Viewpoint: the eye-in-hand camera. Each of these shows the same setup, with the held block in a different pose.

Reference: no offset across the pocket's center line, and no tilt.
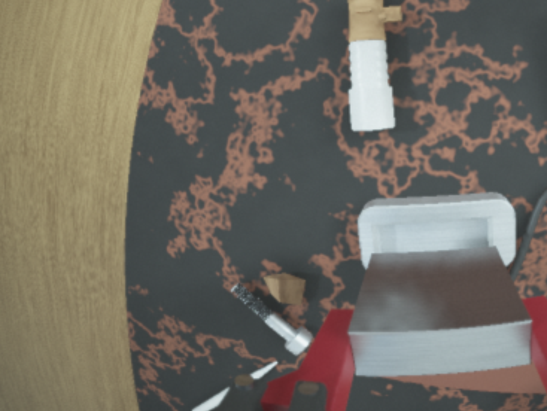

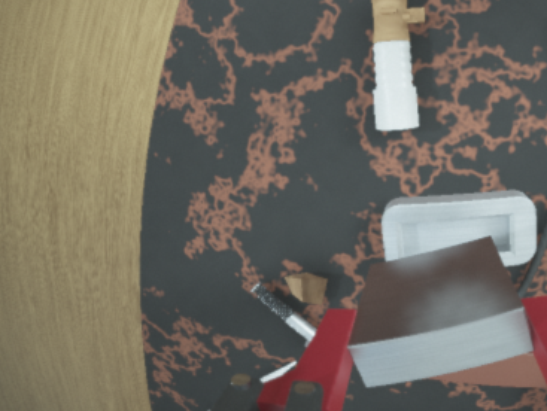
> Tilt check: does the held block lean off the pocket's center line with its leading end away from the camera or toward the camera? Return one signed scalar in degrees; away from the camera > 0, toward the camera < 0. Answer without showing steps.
0

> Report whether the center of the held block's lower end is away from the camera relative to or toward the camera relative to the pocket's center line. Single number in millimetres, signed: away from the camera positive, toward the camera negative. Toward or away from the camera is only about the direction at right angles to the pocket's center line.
-1.4

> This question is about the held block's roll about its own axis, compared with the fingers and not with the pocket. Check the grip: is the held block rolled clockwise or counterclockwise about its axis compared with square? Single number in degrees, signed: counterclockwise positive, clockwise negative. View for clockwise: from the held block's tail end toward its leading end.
+12
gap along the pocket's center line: 29.8 mm

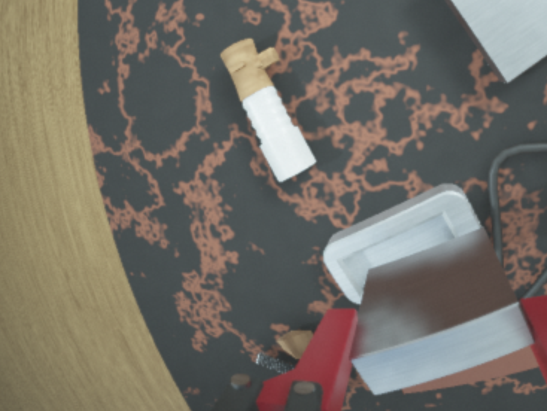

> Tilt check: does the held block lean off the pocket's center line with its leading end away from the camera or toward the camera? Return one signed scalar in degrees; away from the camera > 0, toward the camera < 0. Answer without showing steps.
0

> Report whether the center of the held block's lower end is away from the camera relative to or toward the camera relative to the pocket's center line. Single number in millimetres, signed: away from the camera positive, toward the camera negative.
-6.8

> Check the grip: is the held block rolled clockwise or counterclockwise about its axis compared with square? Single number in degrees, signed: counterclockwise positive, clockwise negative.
+19
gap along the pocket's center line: 21.8 mm

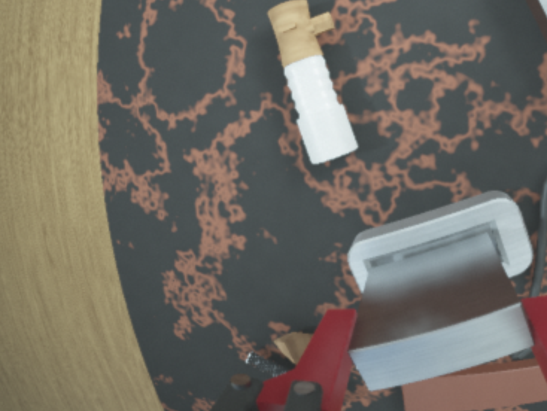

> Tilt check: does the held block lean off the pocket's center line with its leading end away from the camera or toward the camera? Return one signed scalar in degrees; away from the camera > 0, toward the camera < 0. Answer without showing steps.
0

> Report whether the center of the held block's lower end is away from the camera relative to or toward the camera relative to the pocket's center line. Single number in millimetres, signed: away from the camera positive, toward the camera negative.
+0.2

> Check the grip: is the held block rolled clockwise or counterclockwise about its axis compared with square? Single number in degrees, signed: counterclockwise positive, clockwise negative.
+15
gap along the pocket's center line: 2.1 mm

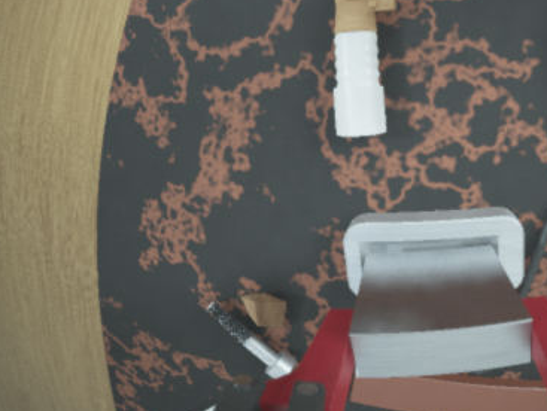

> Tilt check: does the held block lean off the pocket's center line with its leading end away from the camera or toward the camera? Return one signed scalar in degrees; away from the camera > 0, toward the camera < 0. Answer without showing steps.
0

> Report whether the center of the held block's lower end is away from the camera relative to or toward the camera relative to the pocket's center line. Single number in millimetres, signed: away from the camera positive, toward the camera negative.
0.0

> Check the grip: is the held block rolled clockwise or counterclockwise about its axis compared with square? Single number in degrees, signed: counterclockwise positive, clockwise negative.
0
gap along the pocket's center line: 2.4 mm

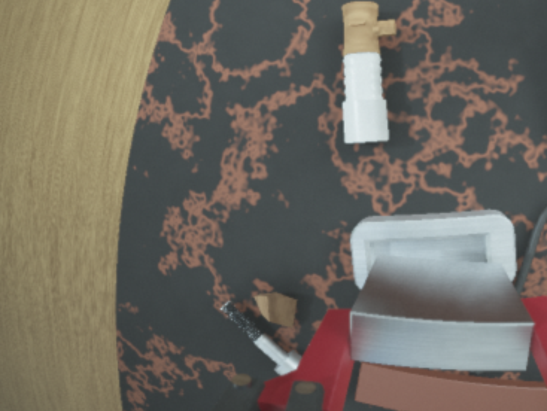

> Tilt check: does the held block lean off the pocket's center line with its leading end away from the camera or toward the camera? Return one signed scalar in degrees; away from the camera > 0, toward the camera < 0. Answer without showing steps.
0

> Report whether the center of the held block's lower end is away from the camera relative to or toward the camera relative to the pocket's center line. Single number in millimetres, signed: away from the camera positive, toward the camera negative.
+1.5

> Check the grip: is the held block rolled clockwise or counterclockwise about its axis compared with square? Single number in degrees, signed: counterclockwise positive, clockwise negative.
-8
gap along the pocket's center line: 17.2 mm

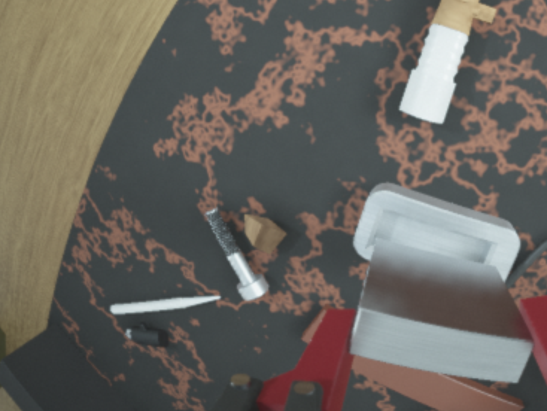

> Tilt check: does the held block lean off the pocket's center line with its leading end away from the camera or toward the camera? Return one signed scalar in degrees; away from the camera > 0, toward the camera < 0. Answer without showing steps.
+4

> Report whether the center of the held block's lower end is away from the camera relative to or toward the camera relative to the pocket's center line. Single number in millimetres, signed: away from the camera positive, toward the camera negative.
0.0

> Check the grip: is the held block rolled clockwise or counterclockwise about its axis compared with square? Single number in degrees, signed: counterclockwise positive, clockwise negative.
-20
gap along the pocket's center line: 21.6 mm

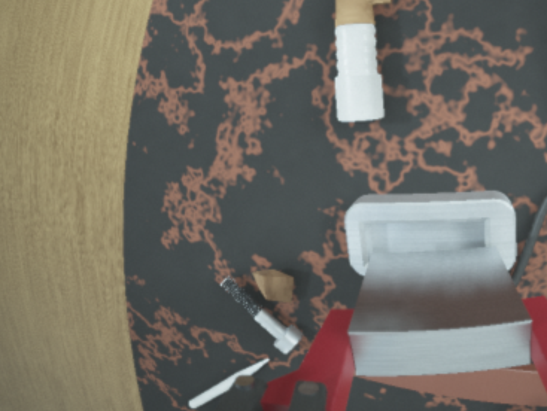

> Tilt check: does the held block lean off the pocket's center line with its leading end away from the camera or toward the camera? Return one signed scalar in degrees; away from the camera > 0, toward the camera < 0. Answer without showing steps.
+2

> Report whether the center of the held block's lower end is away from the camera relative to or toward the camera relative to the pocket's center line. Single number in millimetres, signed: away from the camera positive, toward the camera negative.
+3.8

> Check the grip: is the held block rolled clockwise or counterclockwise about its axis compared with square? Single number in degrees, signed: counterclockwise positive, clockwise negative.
0
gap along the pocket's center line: 12.6 mm
